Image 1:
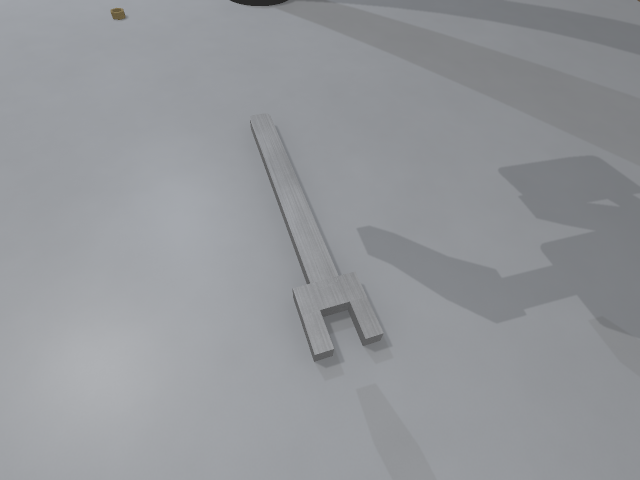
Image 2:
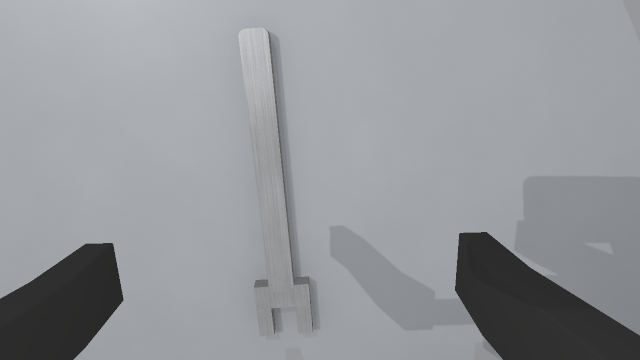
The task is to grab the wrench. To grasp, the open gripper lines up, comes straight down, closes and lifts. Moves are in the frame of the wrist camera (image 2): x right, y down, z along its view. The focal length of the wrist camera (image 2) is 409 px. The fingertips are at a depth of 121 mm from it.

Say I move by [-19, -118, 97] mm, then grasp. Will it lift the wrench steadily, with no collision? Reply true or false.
false
